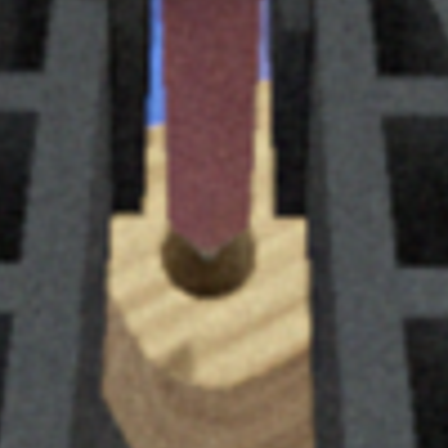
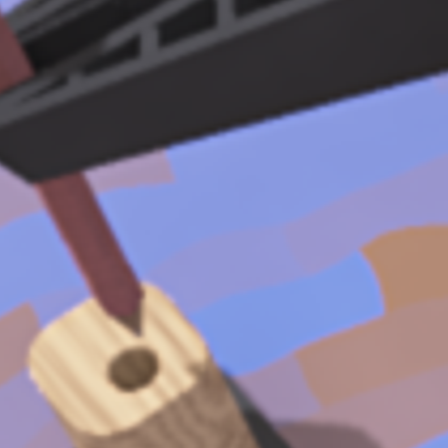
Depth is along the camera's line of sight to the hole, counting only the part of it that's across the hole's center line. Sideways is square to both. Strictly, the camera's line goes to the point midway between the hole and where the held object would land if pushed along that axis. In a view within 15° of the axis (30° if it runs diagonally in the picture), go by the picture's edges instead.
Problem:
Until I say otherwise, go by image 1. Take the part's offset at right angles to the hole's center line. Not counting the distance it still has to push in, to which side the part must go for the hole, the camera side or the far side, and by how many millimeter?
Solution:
To the far side, 4.3 mm.
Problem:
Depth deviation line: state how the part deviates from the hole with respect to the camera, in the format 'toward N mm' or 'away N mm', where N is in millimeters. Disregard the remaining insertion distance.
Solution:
toward 4.3 mm
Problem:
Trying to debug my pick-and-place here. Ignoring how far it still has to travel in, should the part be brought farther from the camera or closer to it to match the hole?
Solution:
Farther
